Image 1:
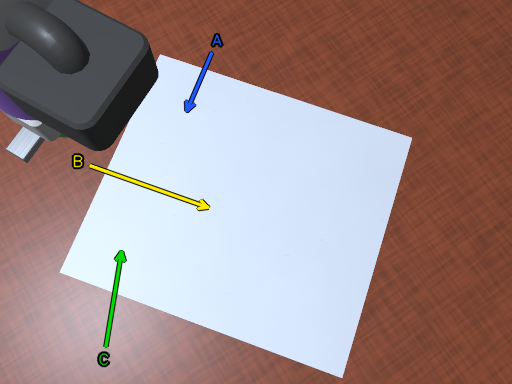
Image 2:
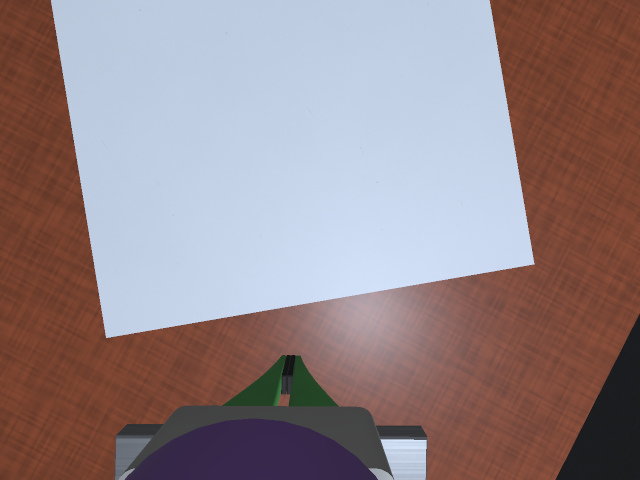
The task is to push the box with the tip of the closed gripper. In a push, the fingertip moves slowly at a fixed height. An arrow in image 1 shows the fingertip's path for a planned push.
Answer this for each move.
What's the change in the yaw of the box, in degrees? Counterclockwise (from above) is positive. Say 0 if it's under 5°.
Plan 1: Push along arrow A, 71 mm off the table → 11
